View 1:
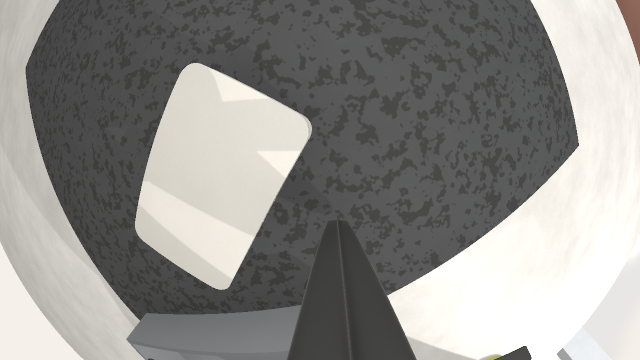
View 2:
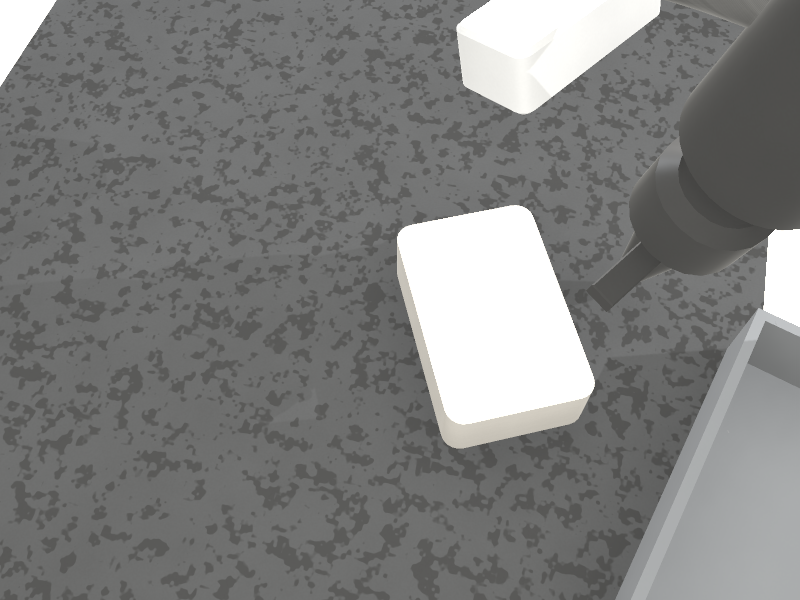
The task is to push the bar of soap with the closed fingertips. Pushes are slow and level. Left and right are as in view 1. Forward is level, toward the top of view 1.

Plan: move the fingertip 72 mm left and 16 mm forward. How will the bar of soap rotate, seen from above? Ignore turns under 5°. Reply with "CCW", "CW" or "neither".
CW
